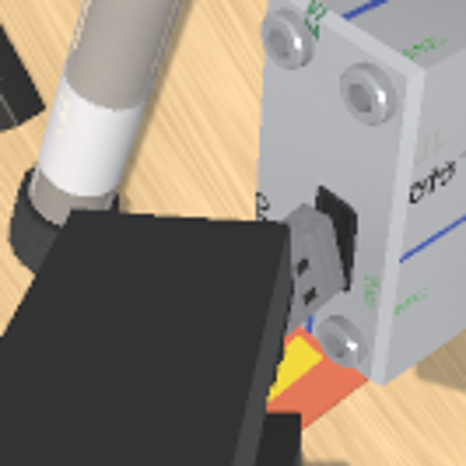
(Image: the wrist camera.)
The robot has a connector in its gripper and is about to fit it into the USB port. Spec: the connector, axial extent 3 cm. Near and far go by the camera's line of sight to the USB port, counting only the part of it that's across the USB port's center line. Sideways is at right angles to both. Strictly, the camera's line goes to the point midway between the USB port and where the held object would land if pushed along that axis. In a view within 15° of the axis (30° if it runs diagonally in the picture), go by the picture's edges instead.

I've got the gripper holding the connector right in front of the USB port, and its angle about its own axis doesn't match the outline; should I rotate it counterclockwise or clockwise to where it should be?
Rotate it 7° clockwise.
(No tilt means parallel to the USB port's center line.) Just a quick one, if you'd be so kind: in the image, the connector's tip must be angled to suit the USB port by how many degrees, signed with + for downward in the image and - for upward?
+9°
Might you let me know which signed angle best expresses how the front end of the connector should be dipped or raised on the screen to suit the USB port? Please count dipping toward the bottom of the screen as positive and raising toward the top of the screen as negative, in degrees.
+9°
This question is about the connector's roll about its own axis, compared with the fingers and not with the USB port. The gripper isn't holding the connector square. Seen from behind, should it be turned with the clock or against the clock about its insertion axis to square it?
It should be turned against the clock.
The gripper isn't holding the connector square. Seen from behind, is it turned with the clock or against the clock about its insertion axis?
It's turned with the clock.
